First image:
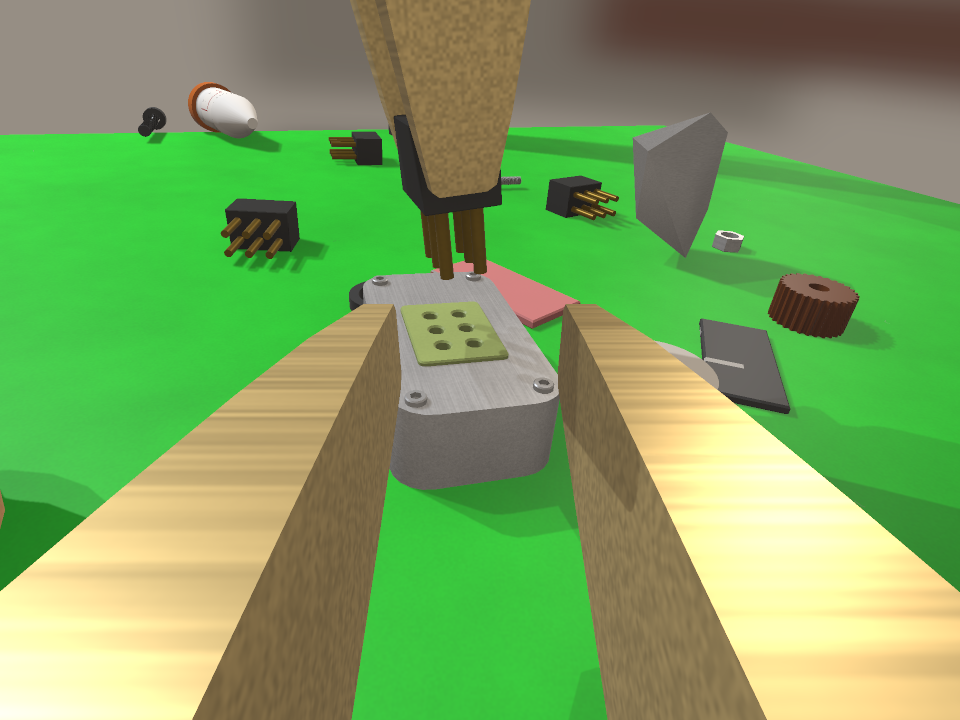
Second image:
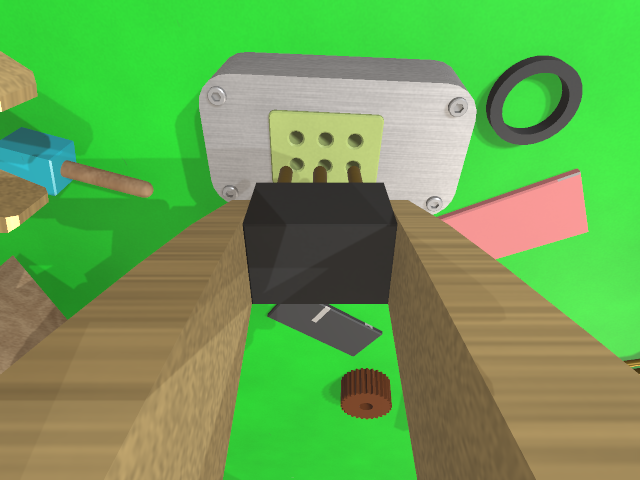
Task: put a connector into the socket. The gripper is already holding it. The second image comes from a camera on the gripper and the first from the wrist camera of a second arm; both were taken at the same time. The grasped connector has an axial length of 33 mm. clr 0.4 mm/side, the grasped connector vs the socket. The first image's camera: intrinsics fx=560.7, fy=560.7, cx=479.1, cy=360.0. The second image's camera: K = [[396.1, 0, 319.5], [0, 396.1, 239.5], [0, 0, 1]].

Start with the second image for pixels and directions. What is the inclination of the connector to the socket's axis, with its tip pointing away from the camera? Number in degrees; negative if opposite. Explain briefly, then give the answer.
If it were straight, the connector would be seen about 31° from end-on
It's seen about 24° from end-on
Its rear end leans 31 - 24 = 7° towards the camera, so its tip points away from the camera
Answer: 7
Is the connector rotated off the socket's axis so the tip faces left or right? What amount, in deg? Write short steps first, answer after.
Tip at (319, 187)
30 mm back along its center line: (319, 257)
If it were straight, that would be at (309, 273)
The difference has a component of 8.3 px right
At about 5.53 px/mm, that's 8.3 / 5.53 = 1.5 mm
Its rear end leans asin(1.5 / 30) = 3° that way, so its tip points left
Answer: Left, 3°
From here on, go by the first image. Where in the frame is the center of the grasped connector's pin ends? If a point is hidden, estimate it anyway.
(455, 263)
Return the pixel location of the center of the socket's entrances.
(451, 328)
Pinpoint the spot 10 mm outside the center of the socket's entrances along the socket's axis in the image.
(453, 293)
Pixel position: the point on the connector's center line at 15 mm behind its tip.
(449, 201)
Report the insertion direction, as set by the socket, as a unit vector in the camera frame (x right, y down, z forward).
[-0.07, 0.85, 0.53]
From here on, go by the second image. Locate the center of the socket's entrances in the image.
(324, 153)
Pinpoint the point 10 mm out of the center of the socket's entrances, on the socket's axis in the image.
(322, 171)
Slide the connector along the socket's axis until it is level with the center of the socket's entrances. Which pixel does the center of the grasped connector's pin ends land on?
(324, 153)
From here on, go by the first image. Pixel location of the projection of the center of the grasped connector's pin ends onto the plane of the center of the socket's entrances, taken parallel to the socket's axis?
(451, 328)
